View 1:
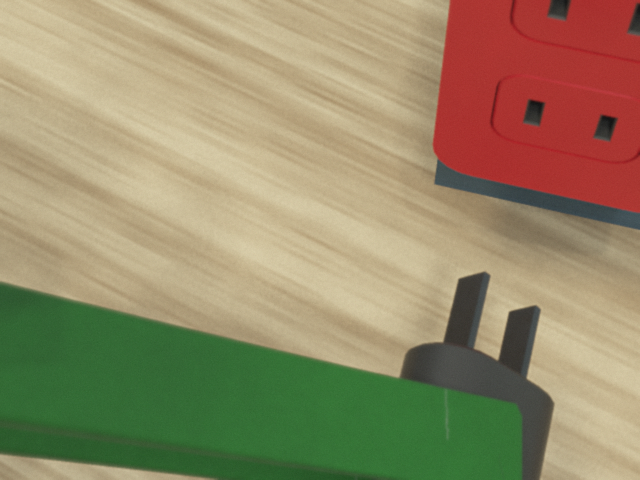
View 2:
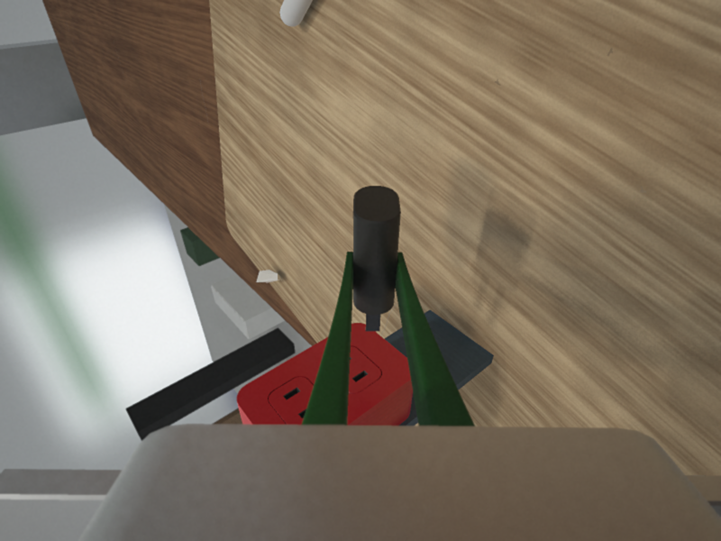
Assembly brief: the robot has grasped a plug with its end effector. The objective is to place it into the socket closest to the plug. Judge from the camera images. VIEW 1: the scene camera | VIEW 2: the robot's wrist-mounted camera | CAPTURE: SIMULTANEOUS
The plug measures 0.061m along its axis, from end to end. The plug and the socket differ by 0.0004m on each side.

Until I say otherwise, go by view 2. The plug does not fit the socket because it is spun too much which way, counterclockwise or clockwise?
clockwise
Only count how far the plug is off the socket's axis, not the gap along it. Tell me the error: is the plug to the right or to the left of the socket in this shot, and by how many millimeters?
To the right, 9.5 millimeters
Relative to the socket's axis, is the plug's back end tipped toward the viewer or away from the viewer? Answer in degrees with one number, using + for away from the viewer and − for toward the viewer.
0
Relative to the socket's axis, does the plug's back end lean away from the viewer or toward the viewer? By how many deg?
0°
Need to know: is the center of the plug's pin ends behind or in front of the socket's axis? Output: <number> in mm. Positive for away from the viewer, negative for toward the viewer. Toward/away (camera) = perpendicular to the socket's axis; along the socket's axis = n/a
1.5
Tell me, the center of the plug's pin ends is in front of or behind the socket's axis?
Behind
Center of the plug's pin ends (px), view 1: (500, 292)
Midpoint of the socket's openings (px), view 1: (569, 120)
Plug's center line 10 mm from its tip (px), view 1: (488, 344)
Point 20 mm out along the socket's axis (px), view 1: (548, 217)
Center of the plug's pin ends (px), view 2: (372, 320)
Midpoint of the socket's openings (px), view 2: (351, 368)
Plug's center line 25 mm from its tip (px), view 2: (373, 278)
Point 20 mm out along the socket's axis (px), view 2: (351, 340)
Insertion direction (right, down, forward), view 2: [-0.01, 0.79, 0.61]
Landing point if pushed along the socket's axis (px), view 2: (370, 366)
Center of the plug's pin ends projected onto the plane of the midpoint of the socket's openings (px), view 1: (534, 138)
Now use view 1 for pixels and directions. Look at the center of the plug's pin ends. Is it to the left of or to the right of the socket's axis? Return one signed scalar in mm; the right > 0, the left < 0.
-5.3
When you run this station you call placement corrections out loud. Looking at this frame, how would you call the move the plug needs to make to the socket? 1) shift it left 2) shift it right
2
